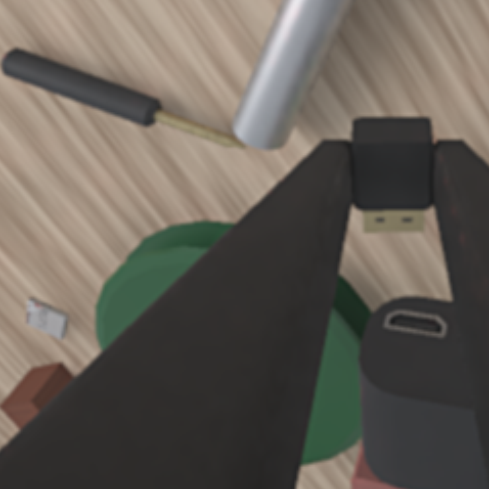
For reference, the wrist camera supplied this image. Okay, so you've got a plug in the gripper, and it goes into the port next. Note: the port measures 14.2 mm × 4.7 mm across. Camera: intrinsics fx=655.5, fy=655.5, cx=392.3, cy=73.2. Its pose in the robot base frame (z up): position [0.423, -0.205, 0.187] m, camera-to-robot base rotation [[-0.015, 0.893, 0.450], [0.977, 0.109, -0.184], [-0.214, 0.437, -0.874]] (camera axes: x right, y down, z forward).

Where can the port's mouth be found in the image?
(415, 322)
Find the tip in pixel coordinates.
(393, 226)
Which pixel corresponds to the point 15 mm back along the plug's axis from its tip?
(392, 177)
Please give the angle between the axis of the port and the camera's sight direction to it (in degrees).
42.8
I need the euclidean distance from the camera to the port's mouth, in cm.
18.4 cm
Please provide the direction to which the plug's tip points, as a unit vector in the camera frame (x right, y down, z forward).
[0.01, 0.85, 0.53]
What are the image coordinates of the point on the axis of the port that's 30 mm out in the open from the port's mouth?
(416, 232)
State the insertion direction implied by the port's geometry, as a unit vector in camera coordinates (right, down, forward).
[0.01, 0.90, 0.45]
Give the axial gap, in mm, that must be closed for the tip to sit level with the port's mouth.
35 mm
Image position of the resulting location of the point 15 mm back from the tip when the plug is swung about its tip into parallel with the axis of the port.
(393, 173)
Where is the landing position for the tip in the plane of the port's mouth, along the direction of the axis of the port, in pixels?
(395, 333)
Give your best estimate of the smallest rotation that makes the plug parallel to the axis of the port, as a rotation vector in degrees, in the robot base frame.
[0, -5, 1]
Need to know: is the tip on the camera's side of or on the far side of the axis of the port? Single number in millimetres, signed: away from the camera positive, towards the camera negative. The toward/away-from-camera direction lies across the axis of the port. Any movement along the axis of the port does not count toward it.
-4
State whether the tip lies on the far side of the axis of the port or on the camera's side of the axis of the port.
Camera's side
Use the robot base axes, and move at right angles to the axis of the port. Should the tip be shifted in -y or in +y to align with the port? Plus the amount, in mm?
5 mm +y
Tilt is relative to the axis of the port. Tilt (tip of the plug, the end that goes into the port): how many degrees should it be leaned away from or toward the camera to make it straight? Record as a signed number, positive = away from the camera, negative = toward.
-5.3°
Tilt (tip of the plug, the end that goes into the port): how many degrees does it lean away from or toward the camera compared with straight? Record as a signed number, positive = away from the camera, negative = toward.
5.3°
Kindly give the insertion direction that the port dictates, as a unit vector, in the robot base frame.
[1.00, 0.03, 0.00]
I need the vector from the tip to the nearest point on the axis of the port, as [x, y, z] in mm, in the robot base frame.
[-0.1, 4.6, -4.5]
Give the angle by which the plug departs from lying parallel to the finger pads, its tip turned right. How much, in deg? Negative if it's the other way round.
+0.8
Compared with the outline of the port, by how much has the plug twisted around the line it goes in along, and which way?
Anticlockwise, 12.3°.
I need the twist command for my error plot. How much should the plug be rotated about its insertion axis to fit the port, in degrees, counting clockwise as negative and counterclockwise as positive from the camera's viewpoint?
-12.3°
